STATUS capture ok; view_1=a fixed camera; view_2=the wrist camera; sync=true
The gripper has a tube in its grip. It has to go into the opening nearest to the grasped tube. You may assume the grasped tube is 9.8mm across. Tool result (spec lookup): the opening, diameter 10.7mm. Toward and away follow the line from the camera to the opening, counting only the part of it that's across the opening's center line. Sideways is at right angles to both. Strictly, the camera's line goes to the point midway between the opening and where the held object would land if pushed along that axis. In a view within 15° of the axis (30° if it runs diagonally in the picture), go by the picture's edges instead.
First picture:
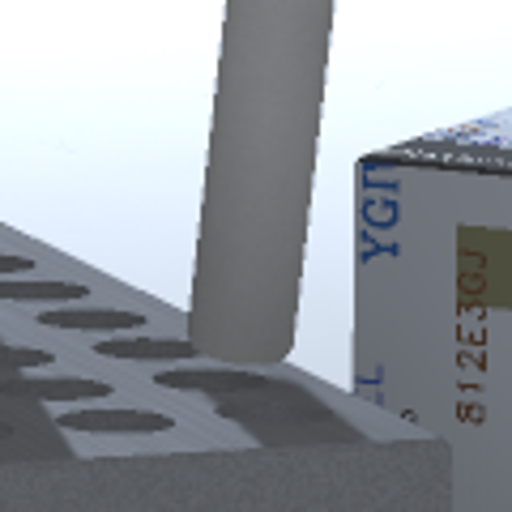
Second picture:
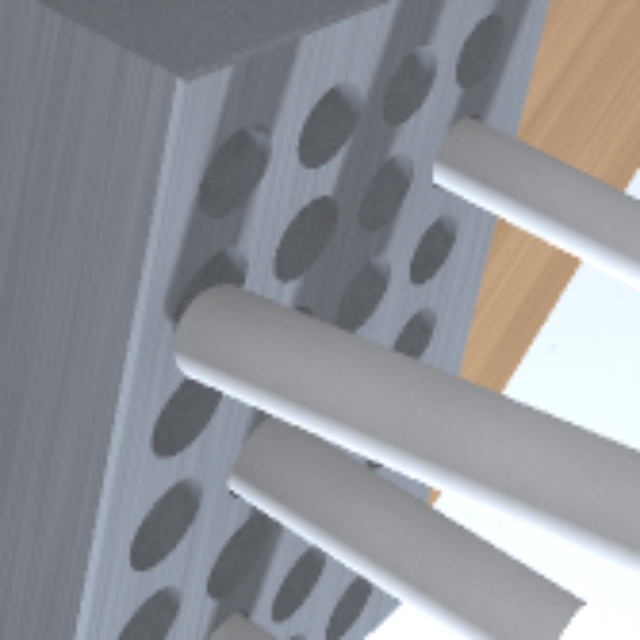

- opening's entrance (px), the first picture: x=210, y=380
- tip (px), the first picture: x=238, y=348
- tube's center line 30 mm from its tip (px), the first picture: x=276, y=33
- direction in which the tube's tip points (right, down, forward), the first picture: [-0.09, 0.97, 0.22]
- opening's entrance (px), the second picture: x=212, y=293
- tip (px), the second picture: x=205, y=327
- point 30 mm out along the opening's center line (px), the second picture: x=434, y=426
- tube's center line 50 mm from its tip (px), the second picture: x=606, y=500
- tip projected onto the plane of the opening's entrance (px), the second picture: x=188, y=316
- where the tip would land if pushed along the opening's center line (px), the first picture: x=238, y=375

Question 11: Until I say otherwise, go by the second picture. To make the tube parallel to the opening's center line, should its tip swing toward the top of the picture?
yes

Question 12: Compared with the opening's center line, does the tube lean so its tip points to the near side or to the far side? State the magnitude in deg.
far side, 8°

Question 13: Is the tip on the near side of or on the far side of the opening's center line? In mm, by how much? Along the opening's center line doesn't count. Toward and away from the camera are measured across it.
near side, 2 mm

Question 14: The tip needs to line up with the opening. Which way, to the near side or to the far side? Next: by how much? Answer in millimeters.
far side, 2 mm

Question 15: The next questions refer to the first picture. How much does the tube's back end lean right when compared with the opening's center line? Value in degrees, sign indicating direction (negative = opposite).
6

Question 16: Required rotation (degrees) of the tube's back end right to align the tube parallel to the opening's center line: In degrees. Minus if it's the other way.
-6
